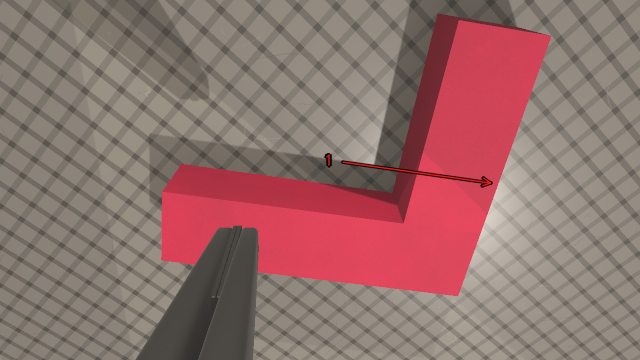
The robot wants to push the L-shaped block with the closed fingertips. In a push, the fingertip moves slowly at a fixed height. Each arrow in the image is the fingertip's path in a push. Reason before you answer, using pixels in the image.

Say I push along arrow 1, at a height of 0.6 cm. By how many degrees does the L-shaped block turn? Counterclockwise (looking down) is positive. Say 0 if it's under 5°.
Center of mass: [369, 193]
Path: [342, 162] to [490, 183]
Looking along the push, its line passes 0.8 cm left of the center of mass.
Pushing on the left turns it clockwise.
Answer: -7
